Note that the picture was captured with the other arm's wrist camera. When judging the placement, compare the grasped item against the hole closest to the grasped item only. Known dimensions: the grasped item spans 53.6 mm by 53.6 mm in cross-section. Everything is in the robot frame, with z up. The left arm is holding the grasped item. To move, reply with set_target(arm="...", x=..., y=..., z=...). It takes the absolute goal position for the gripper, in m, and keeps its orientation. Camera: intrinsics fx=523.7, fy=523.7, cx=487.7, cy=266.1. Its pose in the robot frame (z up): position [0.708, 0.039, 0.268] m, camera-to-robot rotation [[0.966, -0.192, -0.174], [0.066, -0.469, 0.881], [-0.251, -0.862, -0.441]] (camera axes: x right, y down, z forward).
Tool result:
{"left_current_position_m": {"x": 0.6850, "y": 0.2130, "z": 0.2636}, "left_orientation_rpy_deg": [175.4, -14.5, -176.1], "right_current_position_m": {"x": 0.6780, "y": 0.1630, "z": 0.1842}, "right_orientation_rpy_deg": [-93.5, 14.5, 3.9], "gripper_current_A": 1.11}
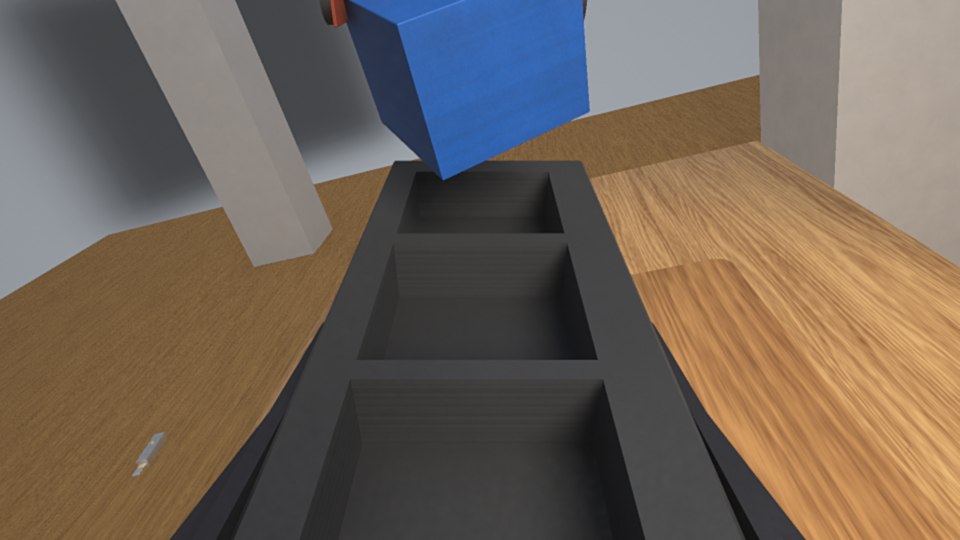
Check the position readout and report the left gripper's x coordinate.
0.6850
